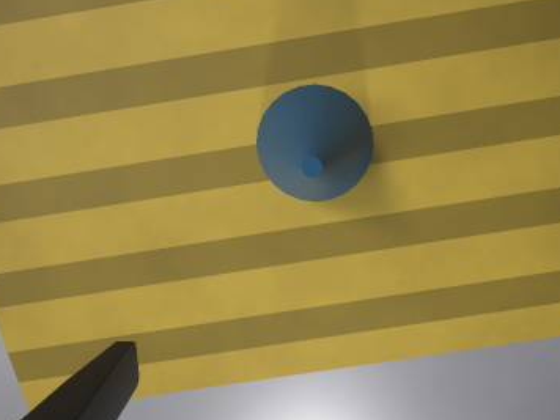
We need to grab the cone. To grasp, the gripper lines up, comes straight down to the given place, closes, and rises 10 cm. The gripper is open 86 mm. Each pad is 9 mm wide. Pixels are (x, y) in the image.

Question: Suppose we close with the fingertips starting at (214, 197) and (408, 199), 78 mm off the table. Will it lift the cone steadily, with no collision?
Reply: No
